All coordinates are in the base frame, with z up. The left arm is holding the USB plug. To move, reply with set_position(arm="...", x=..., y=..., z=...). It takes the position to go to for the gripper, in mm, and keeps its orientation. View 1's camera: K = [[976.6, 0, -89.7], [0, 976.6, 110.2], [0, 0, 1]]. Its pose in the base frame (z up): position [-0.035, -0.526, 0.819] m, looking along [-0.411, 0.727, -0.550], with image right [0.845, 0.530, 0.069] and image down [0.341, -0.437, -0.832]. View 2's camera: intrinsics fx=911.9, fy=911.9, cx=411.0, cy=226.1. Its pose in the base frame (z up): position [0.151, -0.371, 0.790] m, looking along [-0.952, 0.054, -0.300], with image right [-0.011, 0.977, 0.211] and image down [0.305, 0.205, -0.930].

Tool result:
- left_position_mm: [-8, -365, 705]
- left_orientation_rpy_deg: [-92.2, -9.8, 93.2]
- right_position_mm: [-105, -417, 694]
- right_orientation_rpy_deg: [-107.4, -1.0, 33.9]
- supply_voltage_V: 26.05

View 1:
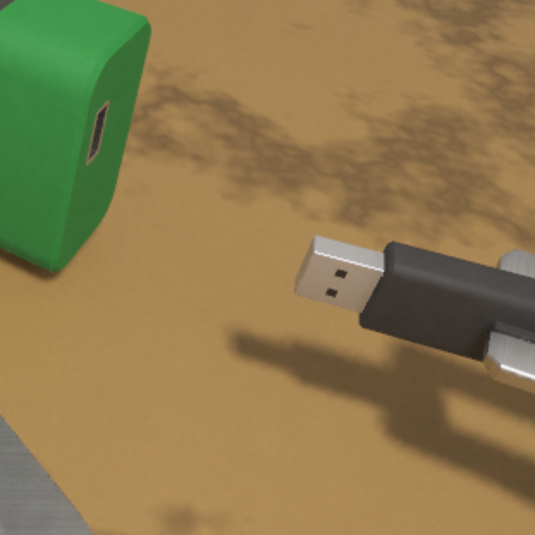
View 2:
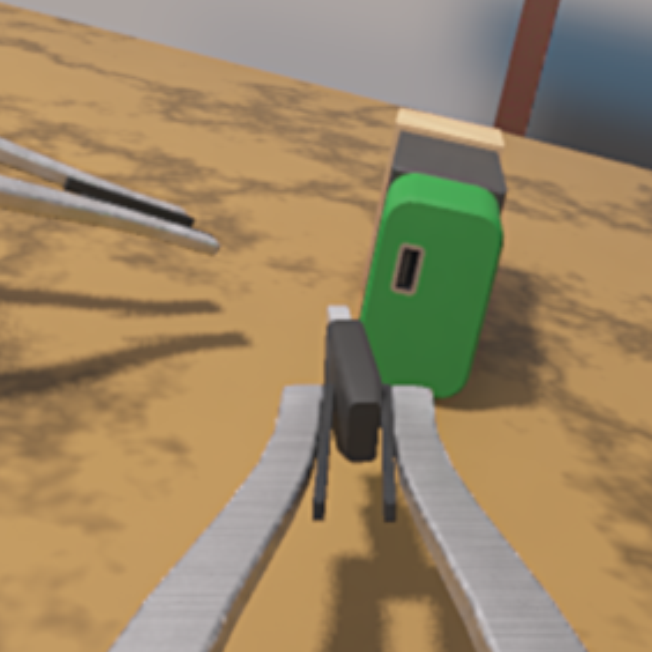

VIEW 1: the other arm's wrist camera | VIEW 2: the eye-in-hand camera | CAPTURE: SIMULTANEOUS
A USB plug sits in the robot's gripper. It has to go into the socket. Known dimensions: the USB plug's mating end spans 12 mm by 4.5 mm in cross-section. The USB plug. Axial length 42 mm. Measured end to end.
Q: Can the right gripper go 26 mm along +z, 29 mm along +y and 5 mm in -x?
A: set_position(arm="right", x=-110, y=-388, z=720)
